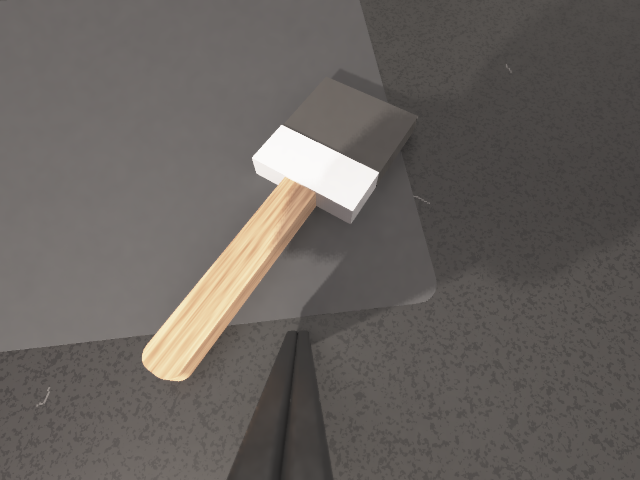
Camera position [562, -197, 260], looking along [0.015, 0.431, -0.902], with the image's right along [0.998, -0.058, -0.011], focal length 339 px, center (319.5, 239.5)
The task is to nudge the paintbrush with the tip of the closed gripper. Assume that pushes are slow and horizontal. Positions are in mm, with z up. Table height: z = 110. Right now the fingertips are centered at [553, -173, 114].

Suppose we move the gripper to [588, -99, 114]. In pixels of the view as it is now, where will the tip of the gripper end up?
[362, 187]

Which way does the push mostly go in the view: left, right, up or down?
up

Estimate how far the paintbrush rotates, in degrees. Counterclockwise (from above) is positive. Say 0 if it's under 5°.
13

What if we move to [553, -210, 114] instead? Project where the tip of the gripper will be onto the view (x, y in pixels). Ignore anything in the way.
[301, 442]

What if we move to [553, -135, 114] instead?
[295, 257]
